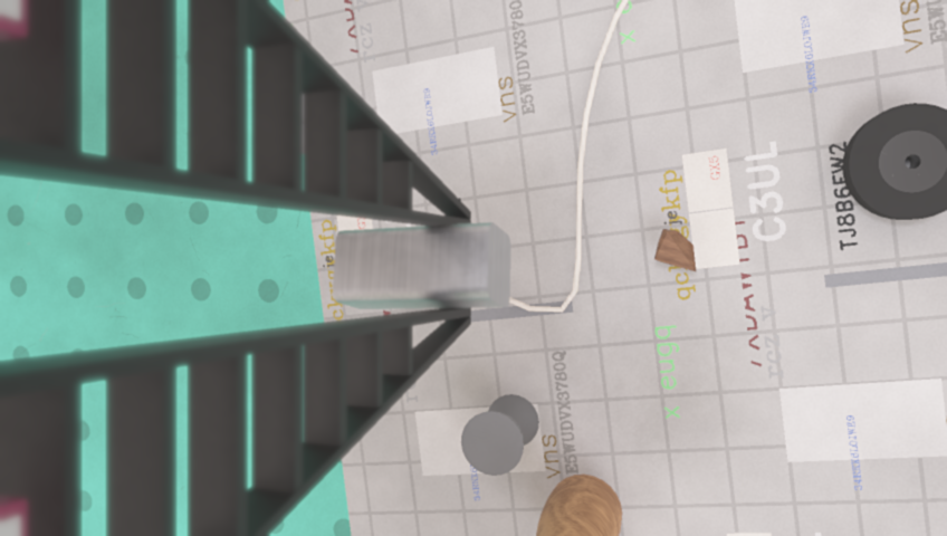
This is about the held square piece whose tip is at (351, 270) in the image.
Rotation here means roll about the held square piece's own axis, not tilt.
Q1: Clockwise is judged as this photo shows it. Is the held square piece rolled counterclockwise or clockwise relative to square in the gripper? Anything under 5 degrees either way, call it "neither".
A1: Clockwise
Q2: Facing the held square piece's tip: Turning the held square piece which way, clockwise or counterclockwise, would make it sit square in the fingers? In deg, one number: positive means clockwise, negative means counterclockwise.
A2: 11
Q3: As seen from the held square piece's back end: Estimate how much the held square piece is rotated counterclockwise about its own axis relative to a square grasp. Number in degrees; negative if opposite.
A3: -11
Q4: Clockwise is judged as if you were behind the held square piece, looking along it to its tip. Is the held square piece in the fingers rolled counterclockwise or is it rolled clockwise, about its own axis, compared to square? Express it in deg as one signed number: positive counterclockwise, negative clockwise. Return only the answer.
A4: -11
